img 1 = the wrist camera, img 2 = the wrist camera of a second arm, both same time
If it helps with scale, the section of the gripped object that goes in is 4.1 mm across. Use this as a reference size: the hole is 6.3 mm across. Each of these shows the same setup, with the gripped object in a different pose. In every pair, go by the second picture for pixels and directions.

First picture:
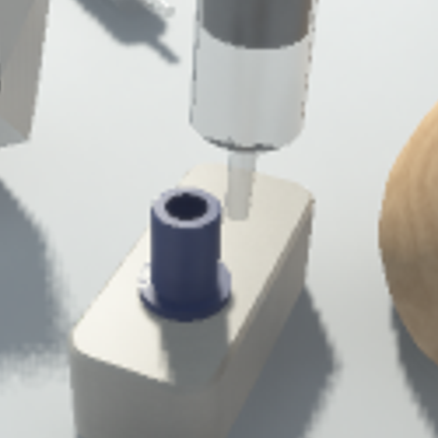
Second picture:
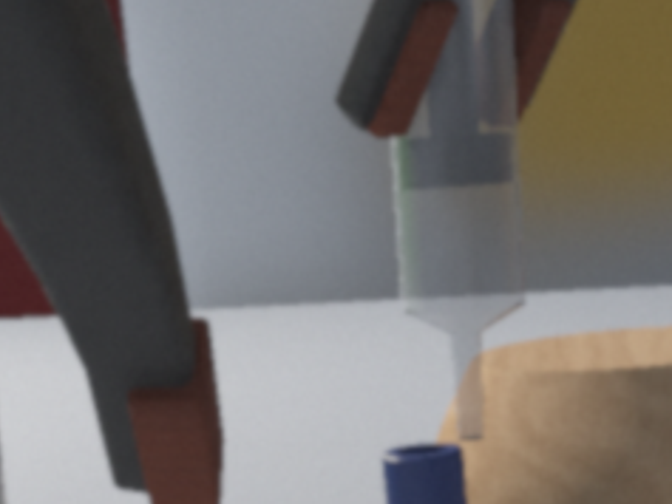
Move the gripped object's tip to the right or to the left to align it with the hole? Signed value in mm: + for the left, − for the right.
6.2
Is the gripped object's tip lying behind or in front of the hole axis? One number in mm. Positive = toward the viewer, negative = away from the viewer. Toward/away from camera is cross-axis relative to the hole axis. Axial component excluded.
-4.0
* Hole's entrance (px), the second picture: (422, 449)
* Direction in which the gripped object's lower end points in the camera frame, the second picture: [0.07, 0.97, 0.21]

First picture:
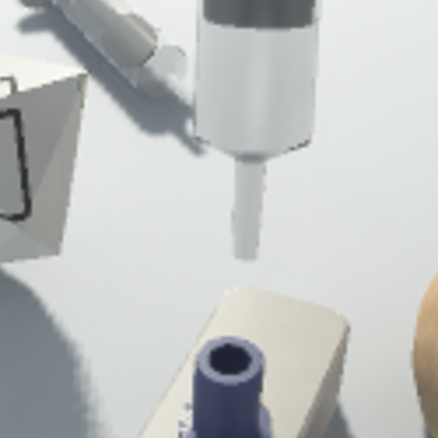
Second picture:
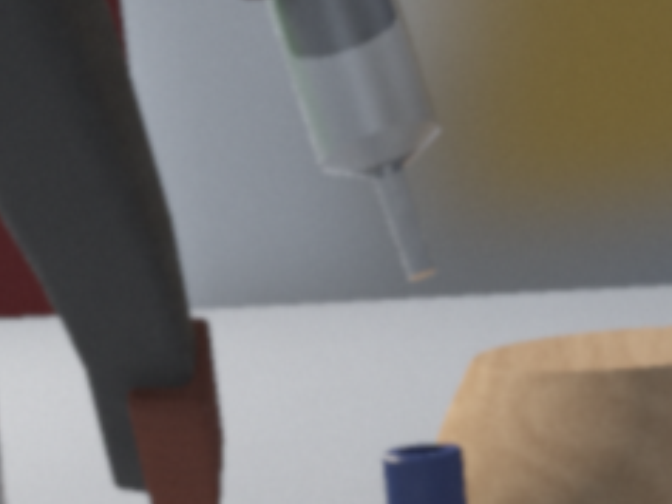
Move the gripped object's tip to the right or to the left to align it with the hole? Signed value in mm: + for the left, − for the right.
1.7
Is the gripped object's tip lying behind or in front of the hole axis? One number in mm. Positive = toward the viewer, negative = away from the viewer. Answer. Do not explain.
0.3
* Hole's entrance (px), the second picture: (422, 449)
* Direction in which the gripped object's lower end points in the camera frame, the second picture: [0.31, 0.95, -0.04]

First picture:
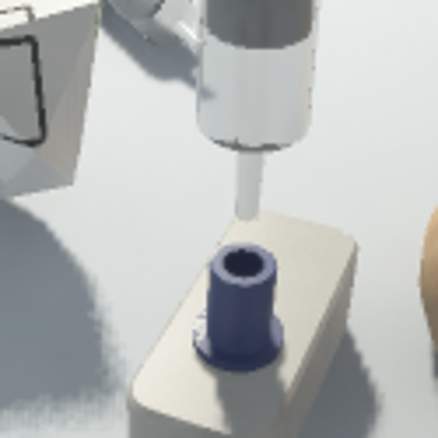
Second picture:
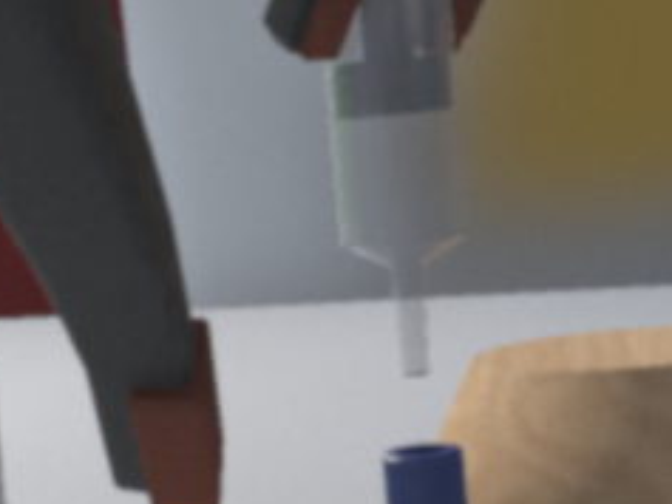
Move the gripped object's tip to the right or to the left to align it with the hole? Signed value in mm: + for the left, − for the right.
0.0
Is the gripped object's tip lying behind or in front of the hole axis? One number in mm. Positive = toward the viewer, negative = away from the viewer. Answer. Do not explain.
0.0
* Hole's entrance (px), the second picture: (422, 449)
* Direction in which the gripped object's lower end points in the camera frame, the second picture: [0.09, 0.97, 0.23]

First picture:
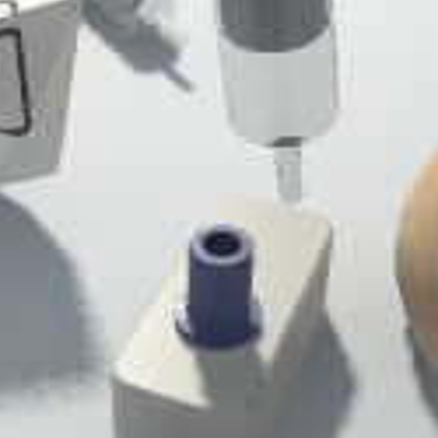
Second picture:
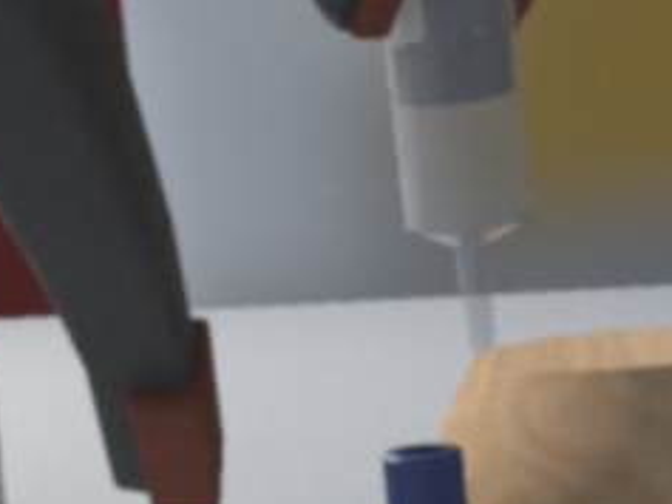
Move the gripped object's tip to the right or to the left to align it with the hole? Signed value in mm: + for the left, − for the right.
8.4
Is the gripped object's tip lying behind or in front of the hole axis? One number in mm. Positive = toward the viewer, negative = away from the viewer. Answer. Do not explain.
-5.3
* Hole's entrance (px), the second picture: (422, 449)
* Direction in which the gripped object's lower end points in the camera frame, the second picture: [0.13, 0.91, 0.39]

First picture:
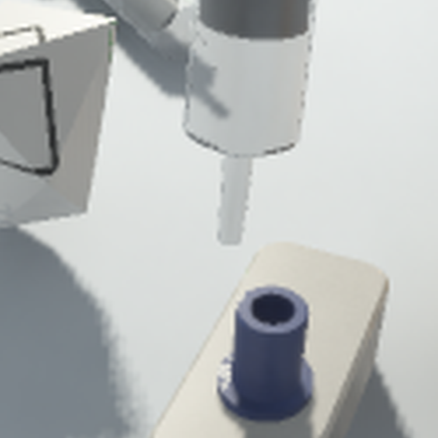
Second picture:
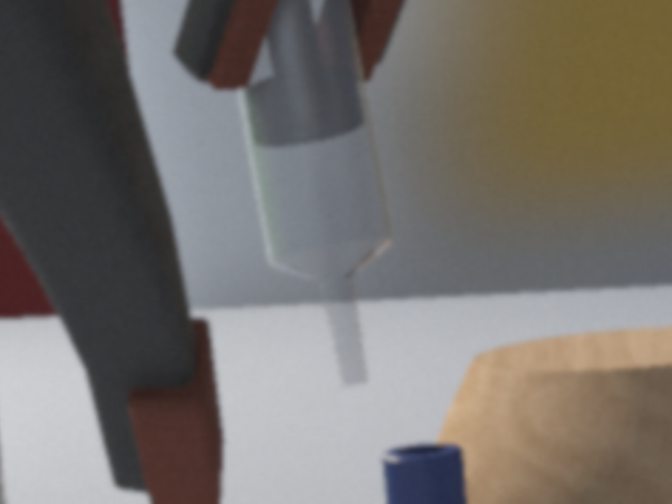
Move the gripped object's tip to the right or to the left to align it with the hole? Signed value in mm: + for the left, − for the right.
-7.5
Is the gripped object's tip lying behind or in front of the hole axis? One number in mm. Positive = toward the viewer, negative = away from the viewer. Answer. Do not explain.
1.4
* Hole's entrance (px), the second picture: (422, 449)
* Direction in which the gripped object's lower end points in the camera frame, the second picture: [0.18, 0.98, 0.05]

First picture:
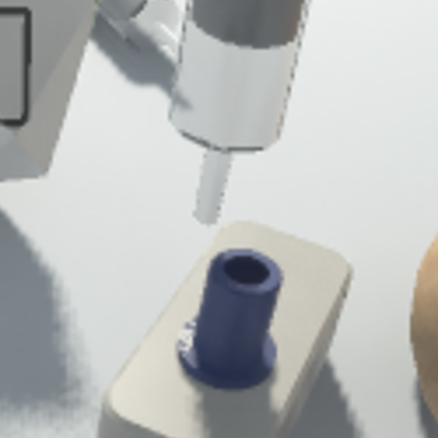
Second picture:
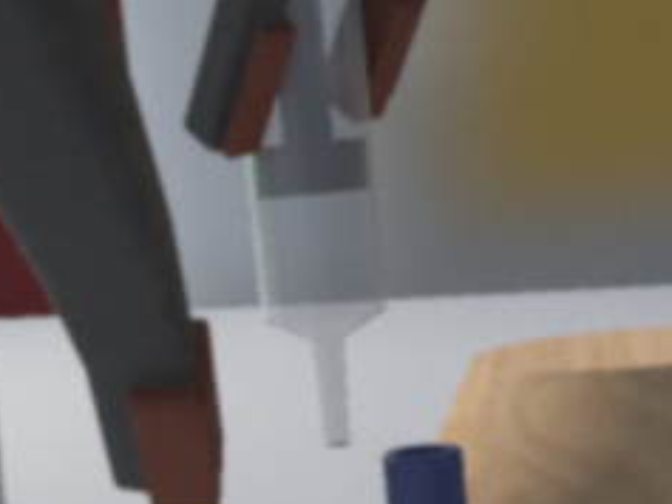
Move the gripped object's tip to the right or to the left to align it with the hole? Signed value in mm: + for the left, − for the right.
-10.4
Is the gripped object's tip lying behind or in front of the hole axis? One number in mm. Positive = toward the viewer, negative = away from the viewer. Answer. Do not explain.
-2.6
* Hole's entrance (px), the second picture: (422, 449)
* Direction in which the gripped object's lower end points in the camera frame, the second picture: [0.09, 0.97, 0.23]
